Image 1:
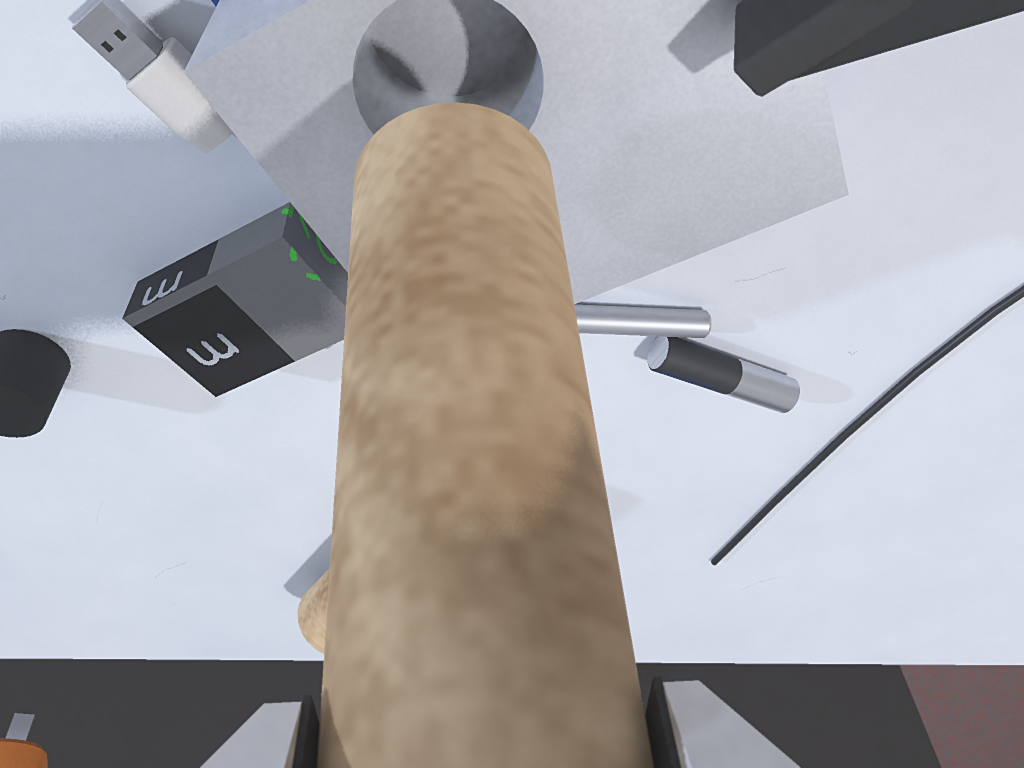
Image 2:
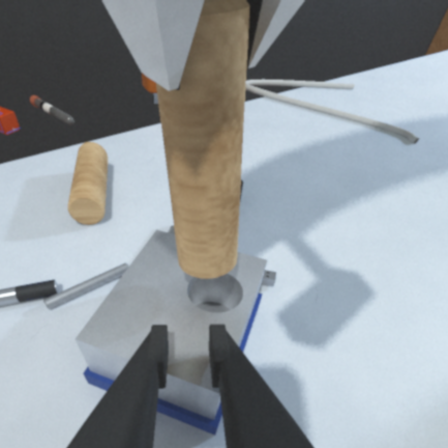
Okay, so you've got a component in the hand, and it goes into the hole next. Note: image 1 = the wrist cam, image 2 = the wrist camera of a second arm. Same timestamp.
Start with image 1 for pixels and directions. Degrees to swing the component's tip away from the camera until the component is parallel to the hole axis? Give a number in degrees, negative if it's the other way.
6.5
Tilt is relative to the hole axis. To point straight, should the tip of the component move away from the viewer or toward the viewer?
away
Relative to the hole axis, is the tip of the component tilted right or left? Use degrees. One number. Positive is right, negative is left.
-1.5
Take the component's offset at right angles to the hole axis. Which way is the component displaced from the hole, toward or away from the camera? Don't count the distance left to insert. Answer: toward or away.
away
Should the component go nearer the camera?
Yes
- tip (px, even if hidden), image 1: (453, 180)
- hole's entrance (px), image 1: (449, 87)
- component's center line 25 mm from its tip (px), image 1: (461, 311)
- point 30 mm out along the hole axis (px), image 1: (450, 201)
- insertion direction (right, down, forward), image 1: [-0.06, -0.72, 0.69]
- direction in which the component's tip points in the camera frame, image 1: [-0.08, -0.79, 0.60]
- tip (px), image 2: (207, 262)
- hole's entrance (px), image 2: (215, 290)
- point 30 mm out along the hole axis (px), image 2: (221, 243)
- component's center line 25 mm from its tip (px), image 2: (205, 214)
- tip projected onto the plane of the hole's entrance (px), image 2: (205, 283)
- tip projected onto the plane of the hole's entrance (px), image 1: (453, 128)
